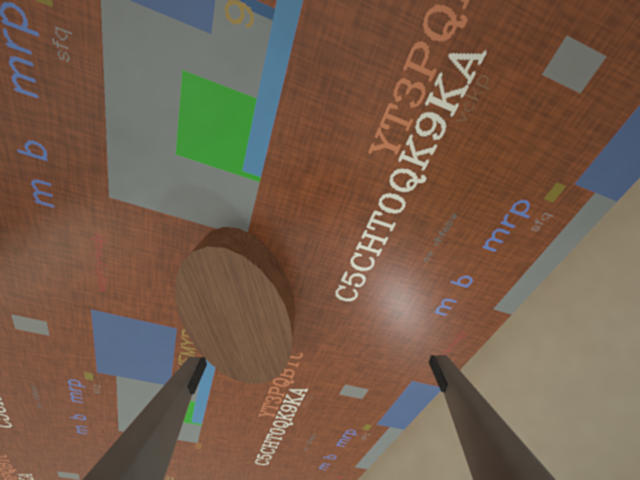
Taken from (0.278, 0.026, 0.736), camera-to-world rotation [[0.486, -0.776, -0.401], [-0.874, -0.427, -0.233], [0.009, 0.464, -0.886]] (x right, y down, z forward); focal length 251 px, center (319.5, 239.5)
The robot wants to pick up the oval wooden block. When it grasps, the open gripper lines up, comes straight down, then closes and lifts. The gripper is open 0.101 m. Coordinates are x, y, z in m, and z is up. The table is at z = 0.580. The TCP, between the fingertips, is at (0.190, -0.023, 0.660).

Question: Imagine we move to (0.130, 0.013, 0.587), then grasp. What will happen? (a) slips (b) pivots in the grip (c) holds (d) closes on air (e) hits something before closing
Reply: c
